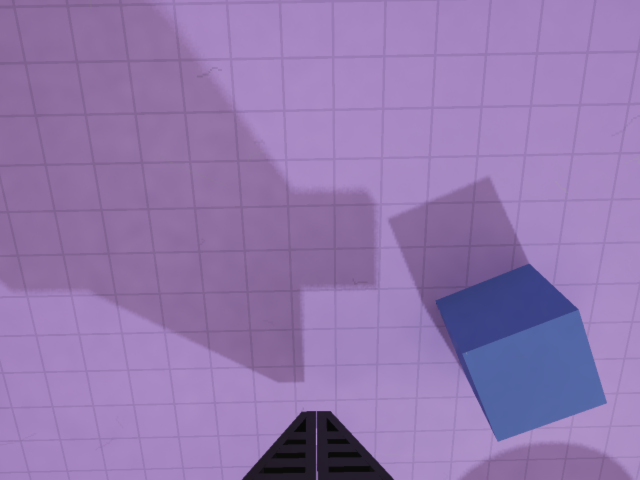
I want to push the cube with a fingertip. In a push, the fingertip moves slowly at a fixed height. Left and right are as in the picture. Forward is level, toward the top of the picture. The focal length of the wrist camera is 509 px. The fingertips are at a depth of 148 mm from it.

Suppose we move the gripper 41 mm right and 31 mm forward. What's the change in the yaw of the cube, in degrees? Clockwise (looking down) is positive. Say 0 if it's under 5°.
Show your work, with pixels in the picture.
The push goes from (316, 428) to (469, 331).
In the picture, it goes mostly right.
The center of mass is at (514, 347).
The push's line passes above the center of mass.
Pushing right, above the center of mass, turns it clockwise.
Answer: 24
